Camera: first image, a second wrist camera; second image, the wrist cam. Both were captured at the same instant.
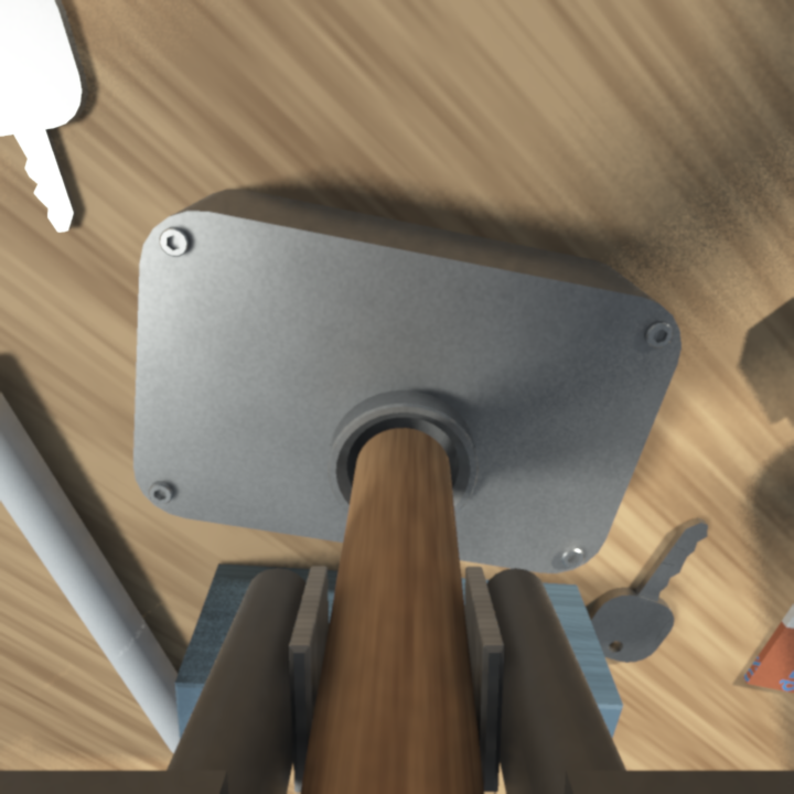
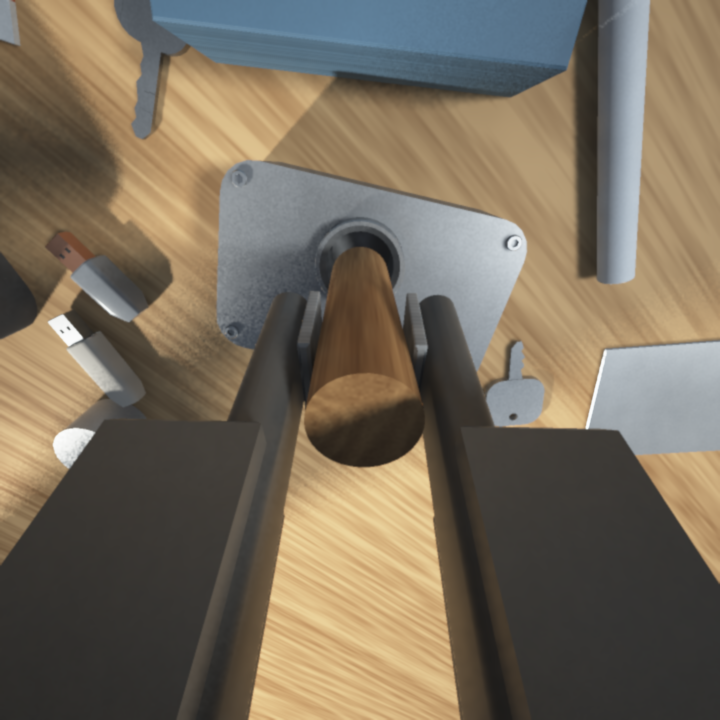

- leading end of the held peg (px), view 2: (359, 275)
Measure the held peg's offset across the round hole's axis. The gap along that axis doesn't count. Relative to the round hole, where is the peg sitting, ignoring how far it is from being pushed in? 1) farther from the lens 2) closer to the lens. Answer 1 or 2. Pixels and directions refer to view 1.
2
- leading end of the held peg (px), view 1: (403, 470)
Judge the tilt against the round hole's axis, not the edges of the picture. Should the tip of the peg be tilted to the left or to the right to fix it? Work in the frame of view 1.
The tip should be tilted to the left.
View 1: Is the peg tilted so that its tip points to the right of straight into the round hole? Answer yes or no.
yes
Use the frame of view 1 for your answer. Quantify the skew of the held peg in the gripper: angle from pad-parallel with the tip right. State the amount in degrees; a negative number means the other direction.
1
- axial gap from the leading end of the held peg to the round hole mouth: 1.9 mm
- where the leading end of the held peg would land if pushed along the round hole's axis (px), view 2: (359, 273)
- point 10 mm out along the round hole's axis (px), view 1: (404, 505)
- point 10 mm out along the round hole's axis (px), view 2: (358, 277)
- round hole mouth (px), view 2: (359, 268)
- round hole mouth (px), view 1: (403, 472)
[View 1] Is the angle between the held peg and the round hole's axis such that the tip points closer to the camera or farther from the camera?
farther
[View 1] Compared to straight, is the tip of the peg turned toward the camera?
No
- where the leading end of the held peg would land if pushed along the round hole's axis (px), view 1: (402, 464)
